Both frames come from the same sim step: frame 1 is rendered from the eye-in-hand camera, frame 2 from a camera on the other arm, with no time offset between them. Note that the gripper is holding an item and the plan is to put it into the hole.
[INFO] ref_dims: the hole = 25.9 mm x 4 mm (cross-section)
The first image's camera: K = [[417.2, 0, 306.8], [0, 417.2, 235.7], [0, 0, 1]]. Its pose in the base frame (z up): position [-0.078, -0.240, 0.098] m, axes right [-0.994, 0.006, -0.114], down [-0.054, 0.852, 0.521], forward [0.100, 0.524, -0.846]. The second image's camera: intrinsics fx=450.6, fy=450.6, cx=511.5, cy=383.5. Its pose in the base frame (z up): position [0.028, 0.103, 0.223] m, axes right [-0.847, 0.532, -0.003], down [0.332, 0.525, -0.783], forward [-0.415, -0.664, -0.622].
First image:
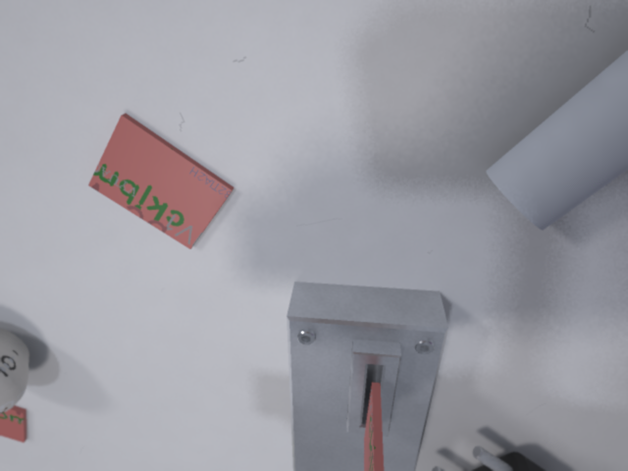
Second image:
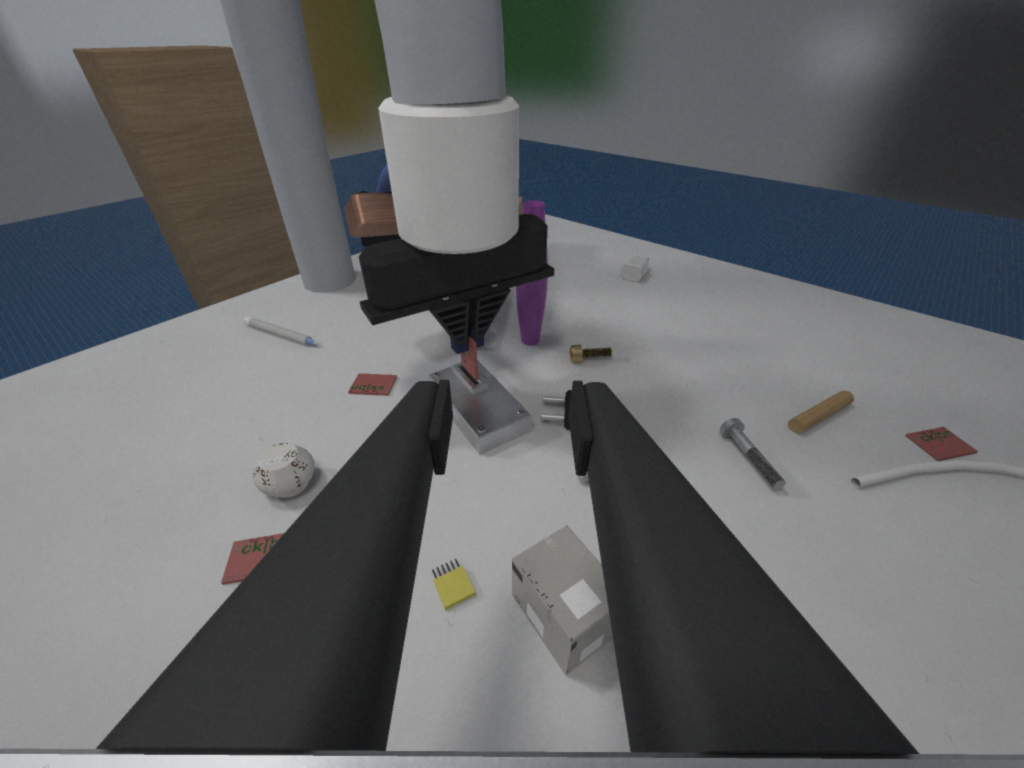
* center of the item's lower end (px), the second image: (469, 371)
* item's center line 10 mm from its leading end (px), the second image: (468, 360)
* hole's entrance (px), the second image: (469, 374)
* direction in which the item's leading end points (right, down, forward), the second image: [0.00, 0.79, 0.62]
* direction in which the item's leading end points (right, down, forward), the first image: [0.11, -0.52, 0.85]
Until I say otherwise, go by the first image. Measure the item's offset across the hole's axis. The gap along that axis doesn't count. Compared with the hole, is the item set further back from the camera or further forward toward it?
Further back
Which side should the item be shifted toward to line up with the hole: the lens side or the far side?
the lens side
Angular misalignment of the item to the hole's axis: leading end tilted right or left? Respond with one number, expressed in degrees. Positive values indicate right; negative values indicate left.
0
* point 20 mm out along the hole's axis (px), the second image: (467, 352)
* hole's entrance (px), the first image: (371, 398)
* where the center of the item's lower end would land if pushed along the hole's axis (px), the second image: (470, 375)
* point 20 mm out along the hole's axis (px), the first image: (373, 469)
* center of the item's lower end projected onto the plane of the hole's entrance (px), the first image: (371, 401)
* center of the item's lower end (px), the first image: (371, 411)
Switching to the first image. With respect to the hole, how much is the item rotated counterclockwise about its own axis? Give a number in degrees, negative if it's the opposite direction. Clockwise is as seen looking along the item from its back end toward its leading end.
-1
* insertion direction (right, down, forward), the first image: [0.11, -0.52, 0.85]
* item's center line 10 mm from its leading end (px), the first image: (372, 445)
